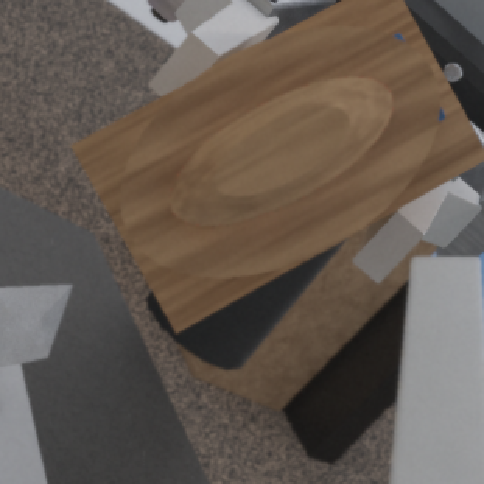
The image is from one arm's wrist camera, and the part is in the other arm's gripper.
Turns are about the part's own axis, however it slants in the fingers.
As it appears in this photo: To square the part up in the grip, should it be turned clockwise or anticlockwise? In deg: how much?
anticlockwise, 20°
